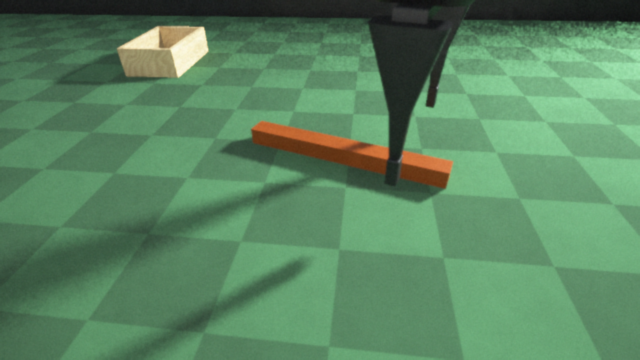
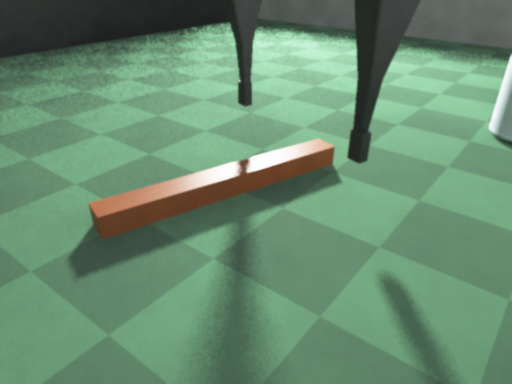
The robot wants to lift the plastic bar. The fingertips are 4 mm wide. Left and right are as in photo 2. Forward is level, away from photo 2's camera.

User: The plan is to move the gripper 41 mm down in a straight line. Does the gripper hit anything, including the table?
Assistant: Yes.
